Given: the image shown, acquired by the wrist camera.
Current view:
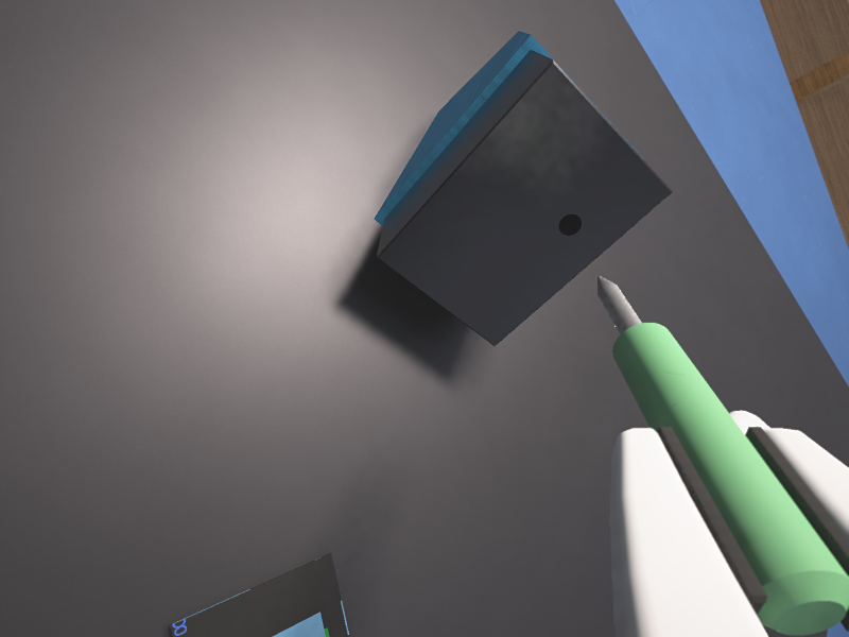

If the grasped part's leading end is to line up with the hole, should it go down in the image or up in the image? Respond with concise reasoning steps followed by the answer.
Leading end at [599, 277], hole at [570, 224]
Gap along the axis ≈ 29.9 mm
Pushed straight in, it lands at [569, 229]
Its miss has a component of 4.3 px down in the image
Scale that way ≈ 3.31 px/mm
Offset = 4.3 / 3.31 = 1.3 mm
So: Up
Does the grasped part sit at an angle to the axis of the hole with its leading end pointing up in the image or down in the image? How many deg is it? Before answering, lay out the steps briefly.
Leading end at [599, 277]
50 mm back along its center line: [692, 429]
If it were straight, that would be at [692, 429]
The difference has a component of 0.0 px down in the image
At about 5.08 px/mm, that's 0.0 / 5.08 = 0.0 mm
Its back end leans asin(0.0 / 50) = 0° that way
So: 0°
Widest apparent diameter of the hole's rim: 24 px
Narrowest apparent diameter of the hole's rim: 20 px
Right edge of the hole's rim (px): [581, 224]
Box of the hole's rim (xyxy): [558, 214, 581, 235]
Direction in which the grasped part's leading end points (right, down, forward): [0.00, -0.53, 0.85]
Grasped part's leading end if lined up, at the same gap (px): [600, 272]
